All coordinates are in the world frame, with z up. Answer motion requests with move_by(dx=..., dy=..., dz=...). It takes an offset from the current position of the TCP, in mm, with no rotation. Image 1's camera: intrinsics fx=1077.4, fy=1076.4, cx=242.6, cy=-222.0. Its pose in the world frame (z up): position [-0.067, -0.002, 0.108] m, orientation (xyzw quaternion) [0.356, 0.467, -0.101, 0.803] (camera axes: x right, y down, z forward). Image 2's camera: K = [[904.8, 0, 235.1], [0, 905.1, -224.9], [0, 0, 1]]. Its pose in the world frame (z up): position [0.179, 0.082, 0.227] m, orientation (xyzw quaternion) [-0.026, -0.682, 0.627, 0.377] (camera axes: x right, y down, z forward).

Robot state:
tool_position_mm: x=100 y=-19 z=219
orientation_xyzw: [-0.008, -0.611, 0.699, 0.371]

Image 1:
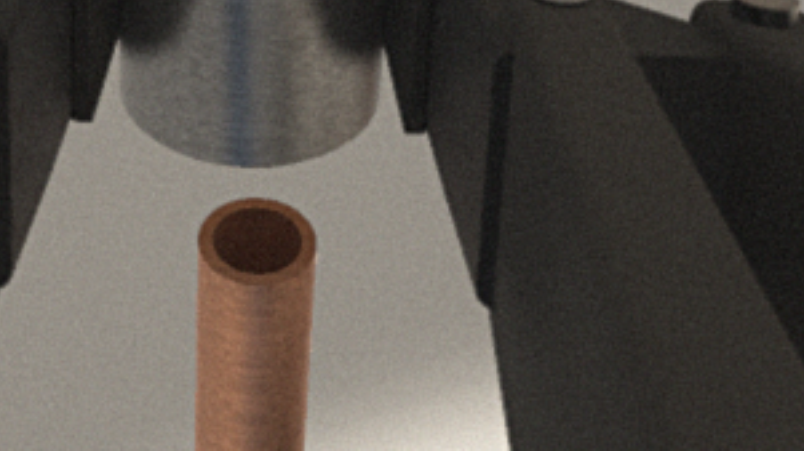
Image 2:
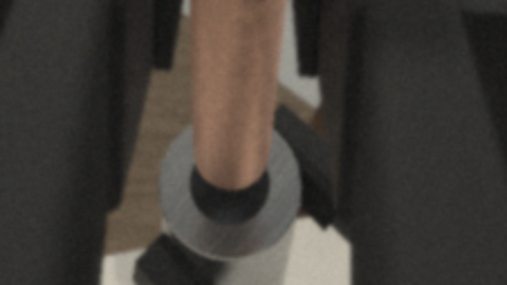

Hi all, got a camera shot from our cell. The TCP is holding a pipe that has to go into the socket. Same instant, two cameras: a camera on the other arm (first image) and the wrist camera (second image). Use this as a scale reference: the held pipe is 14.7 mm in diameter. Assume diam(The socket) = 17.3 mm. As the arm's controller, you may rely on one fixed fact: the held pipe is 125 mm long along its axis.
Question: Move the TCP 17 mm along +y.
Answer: move_by(dx=0, dy=17, dz=0)
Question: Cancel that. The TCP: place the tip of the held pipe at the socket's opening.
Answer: move_by(dx=-15, dy=-11, dz=-11)
